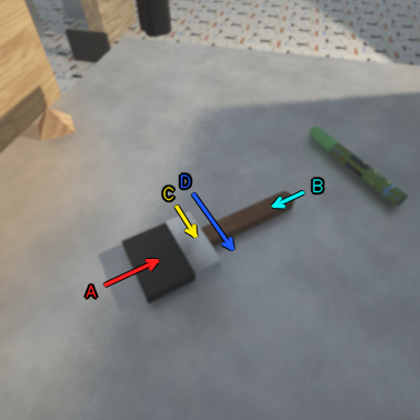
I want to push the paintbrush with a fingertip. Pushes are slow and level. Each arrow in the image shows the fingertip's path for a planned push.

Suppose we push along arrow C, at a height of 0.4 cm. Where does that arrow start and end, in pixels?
From [176, 206] to [195, 235]

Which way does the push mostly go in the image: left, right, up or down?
down

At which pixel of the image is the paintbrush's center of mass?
[199, 240]

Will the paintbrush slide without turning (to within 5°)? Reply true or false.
true
